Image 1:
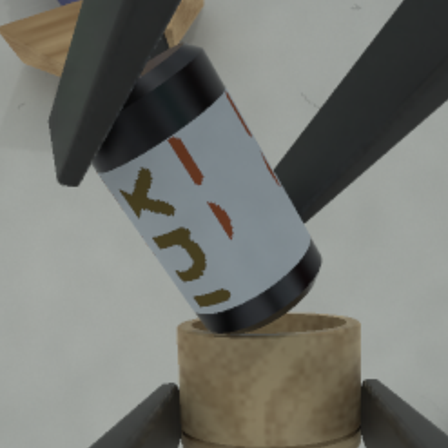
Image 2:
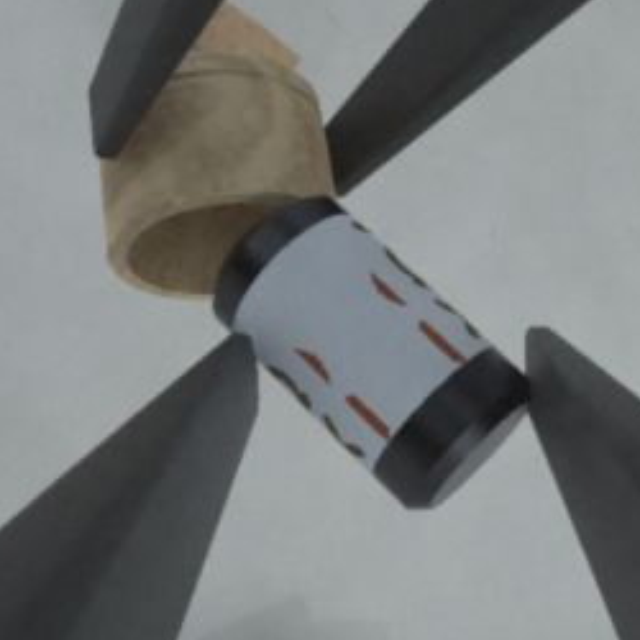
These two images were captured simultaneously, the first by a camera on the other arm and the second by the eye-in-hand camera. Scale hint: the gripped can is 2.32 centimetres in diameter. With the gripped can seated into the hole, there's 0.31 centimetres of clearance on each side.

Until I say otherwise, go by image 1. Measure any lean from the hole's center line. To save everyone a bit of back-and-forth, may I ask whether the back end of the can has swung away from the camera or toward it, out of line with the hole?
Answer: Toward
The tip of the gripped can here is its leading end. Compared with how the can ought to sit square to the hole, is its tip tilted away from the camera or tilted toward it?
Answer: Away from the camera
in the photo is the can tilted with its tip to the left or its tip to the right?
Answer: right
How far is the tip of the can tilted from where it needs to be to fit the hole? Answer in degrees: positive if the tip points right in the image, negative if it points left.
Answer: +28.7°
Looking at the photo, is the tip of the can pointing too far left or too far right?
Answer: It's pointing too far right.
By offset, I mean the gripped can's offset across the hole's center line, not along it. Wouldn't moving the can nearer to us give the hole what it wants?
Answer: No
